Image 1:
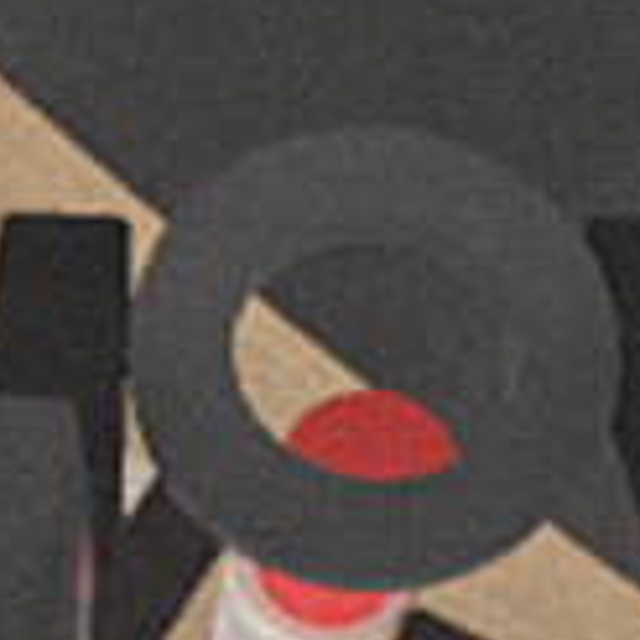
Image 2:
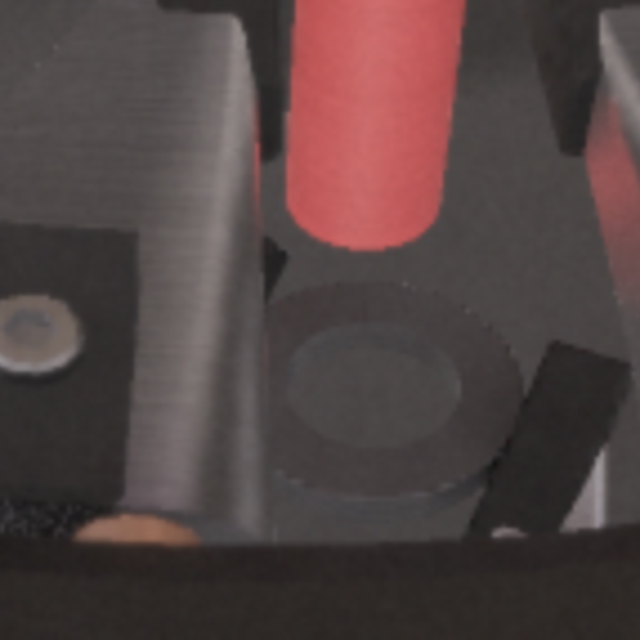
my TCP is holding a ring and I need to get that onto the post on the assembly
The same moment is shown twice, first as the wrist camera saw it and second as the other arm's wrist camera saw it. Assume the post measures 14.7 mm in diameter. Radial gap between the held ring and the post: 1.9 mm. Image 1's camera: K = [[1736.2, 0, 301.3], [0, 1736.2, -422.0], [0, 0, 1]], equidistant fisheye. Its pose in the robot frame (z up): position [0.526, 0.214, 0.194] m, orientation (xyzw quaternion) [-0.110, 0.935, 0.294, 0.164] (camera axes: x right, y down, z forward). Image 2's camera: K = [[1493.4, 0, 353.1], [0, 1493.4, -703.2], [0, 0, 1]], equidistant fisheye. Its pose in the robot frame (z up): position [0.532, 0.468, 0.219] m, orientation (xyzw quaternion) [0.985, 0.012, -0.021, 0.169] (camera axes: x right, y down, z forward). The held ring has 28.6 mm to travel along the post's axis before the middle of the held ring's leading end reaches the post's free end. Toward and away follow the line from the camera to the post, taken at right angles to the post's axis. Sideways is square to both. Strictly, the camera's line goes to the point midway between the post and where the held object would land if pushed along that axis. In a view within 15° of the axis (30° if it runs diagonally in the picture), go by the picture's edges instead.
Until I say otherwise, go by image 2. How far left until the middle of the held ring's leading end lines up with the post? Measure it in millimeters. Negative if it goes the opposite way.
2.9

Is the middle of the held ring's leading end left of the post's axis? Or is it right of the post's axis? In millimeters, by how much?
2.9 mm right

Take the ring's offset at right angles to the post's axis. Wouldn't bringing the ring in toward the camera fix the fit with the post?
No

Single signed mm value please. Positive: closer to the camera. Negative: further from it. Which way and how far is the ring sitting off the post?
1.2

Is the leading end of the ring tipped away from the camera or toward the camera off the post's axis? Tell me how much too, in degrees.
0°
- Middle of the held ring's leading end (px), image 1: [369, 365]
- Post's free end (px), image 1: [367, 472]
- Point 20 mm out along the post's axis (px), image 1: [399, 402]
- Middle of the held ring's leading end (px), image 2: [372, 383]
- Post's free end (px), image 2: [362, 195]
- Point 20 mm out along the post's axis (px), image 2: [351, 324]
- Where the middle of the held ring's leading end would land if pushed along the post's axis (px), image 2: [392, 206]
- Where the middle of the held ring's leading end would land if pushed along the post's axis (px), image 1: [329, 473]

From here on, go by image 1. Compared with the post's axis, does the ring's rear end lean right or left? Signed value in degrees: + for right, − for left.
0
